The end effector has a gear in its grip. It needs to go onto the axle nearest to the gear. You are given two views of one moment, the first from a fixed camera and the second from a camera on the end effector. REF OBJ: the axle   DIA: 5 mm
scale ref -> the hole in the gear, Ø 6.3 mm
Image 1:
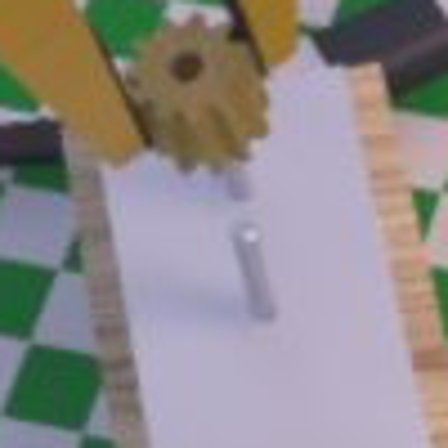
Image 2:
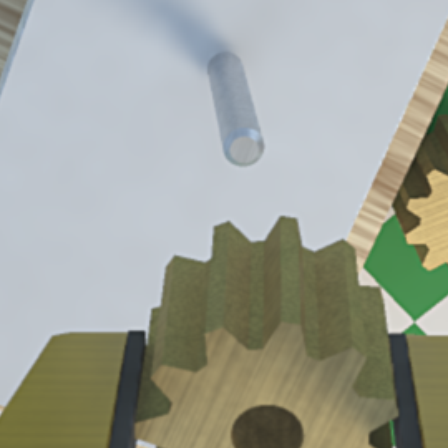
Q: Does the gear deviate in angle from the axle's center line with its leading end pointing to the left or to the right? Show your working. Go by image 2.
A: Leading end at [268, 319]
10 mm back along its center line: [267, 375]
If it were straight, that would be at [279, 370]
The difference has a component of 12.3 px to the left
At about 11.03 px/mm, that's 12.3 / 11.03 = 1.1 mm
Its rear end leans asin(1.1 / 10) = 6° that way, so its leading end points to the right
Answer: Right
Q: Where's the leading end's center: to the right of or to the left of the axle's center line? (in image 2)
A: Left
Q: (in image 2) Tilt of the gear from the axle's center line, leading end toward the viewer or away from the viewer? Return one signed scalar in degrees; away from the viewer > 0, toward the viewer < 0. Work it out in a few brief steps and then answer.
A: Leading end at [268, 319]
10 mm back along its center line: [267, 375]
If it were straight, that would be at [279, 370]
The difference has a component of 2.8 px away from the viewer
At about 9.54 px/mm, that's 2.8 / 9.54 = 0.3 mm
Its rear end leans asin(0.3 / 10) = 2° that way, so its leading end points toward the viewer
Answer: -2
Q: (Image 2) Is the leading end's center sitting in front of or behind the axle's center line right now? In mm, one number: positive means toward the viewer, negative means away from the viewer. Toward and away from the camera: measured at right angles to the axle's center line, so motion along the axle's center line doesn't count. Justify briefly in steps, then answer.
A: Image 2: leading end at [268, 319], axle at [244, 149]
Image 1: leading end at [211, 122], axle at [242, 230]
Let g be the gap along the axis, d the offset away from image 2's camera, and s the offset to the right in image 2
s ≈ -1.5 mm
In image 2 it looks 16.4 mm out along the axis: 0.38 g + 0.93 d + 0.01 s = 16.4
In image 1 it looks 20.1 mm out along the axis: 0.58 g - 0.71 d + 0.41 s = 20.1
Solving: g = 38.2 mm, d = 2.0 mm
Answer: -2.0
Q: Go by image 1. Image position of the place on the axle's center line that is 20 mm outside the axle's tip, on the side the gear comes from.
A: [225, 170]
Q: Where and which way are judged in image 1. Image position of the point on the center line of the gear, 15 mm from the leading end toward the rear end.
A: [191, 79]
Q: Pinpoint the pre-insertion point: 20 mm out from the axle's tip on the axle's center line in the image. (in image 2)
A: [260, 218]
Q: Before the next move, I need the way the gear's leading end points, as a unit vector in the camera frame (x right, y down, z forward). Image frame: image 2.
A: [0.02, -0.46, 0.89]
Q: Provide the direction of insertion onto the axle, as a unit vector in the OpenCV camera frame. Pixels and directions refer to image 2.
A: [-0.08, -0.41, 0.91]
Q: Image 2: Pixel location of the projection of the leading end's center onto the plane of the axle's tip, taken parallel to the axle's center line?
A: [235, 168]
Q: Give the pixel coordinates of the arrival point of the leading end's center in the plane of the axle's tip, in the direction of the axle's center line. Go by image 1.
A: [244, 240]
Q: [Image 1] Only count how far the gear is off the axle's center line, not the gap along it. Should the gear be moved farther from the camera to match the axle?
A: Yes
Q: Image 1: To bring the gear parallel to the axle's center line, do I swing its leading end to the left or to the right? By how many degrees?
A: Left, 5°
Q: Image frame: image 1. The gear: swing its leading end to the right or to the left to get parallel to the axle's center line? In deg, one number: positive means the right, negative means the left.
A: -5
